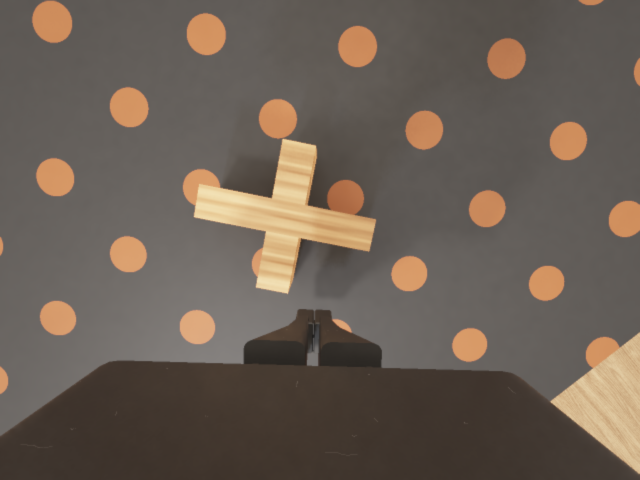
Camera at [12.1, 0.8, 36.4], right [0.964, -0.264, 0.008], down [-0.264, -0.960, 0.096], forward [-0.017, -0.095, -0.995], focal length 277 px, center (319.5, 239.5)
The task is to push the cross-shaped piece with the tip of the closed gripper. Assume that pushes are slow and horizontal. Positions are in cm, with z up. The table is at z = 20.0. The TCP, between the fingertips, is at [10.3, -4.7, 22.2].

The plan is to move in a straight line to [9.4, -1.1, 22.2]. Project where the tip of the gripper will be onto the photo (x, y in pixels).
[277, 263]

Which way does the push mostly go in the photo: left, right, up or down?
up

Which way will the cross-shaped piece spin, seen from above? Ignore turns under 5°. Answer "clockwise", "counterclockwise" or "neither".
clockwise

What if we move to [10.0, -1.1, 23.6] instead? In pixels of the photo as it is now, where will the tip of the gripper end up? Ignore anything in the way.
[285, 265]

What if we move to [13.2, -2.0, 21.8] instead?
[352, 258]

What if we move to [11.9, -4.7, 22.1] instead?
[342, 314]

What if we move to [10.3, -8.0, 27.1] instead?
[335, 459]

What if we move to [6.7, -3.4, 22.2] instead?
[241, 317]

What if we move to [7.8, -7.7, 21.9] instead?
[284, 383]
